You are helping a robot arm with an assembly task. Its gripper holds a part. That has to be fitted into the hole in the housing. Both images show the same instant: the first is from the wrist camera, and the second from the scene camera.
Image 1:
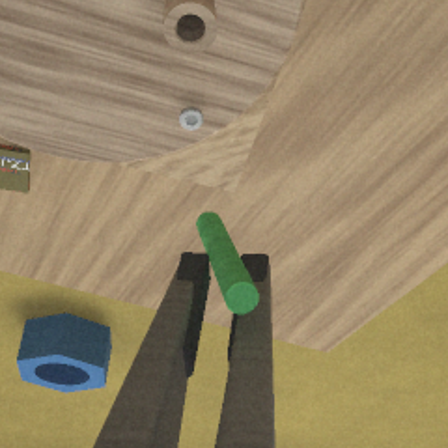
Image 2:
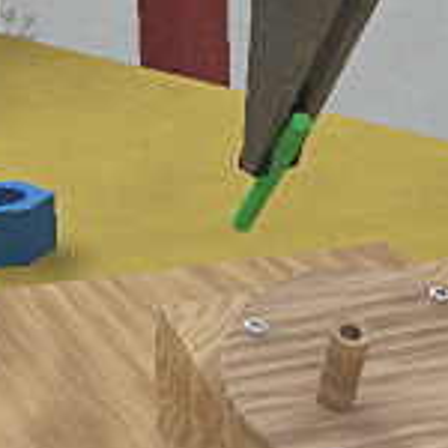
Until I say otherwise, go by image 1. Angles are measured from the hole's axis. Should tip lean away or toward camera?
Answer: toward
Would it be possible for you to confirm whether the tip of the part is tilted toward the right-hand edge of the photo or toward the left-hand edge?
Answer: It is tilted toward the left-hand edge.
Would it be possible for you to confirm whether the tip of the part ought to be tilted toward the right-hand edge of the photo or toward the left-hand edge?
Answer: It ought to be tilted toward the right-hand edge.
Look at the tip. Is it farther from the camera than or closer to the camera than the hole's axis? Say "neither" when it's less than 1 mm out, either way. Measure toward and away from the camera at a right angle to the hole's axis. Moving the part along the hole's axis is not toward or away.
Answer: Farther
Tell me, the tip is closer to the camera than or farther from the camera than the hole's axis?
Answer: Farther
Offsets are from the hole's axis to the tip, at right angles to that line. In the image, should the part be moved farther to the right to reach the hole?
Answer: No
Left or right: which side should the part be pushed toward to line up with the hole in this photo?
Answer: left
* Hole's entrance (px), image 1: (190, 28)
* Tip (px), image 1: (208, 223)
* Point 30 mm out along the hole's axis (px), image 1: (193, 90)
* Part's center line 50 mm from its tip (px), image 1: (241, 296)
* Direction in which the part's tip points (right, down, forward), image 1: [-0.20, -0.19, 0.96]
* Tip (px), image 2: (241, 223)
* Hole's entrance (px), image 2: (350, 331)
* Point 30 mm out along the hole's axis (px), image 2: (371, 246)
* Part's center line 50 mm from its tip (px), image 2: (300, 123)
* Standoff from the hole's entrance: 8 mm
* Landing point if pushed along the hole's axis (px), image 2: (236, 246)
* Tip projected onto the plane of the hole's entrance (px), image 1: (207, 203)
